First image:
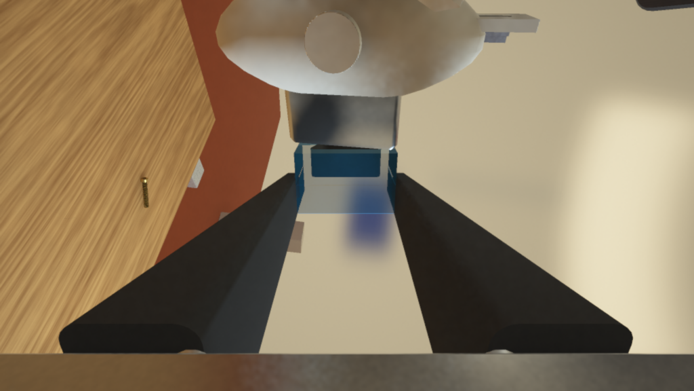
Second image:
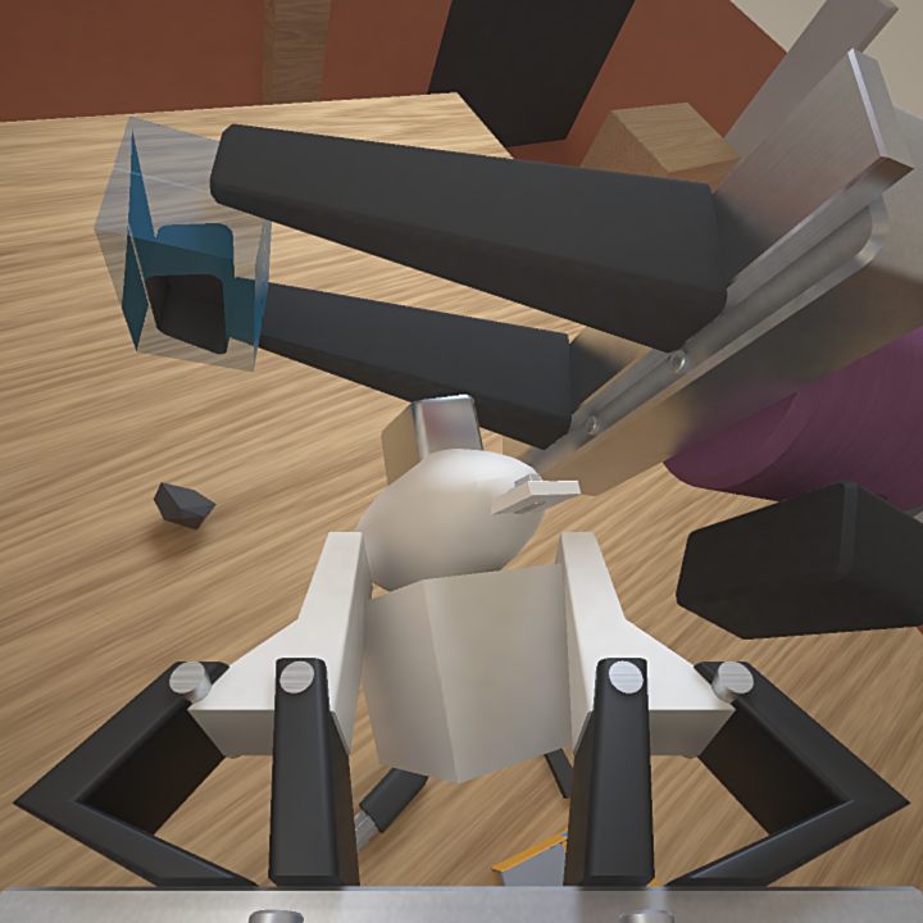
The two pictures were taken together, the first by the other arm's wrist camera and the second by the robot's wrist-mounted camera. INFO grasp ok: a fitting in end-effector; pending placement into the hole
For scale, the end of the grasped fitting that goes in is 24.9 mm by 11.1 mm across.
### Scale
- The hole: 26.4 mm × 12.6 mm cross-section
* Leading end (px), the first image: (346, 136)
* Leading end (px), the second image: (419, 418)
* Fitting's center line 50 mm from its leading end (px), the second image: (462, 683)
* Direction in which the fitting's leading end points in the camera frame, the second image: [-0.17, -0.94, 0.28]

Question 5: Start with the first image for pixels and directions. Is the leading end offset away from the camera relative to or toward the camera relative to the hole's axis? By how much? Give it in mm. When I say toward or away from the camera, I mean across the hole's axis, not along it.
Toward, 45 mm

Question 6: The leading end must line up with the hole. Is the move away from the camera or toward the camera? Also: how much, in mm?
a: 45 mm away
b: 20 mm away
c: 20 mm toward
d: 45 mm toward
a
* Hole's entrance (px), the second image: (188, 313)
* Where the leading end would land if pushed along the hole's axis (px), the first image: (346, 189)
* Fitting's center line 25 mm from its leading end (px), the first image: (344, 20)

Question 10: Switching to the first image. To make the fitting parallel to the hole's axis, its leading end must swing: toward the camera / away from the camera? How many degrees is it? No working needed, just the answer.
Toward, 12°

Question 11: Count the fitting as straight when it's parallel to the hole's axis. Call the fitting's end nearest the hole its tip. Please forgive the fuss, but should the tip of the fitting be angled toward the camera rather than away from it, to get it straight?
Yes
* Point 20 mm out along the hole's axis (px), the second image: (166, 411)
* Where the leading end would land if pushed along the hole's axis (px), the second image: (422, 359)

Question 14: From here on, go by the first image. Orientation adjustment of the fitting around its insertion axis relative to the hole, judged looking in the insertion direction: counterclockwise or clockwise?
counterclockwise
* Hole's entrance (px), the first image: (345, 144)
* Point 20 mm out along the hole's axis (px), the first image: (345, 91)
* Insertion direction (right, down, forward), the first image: [0.00, 0.93, 0.37]
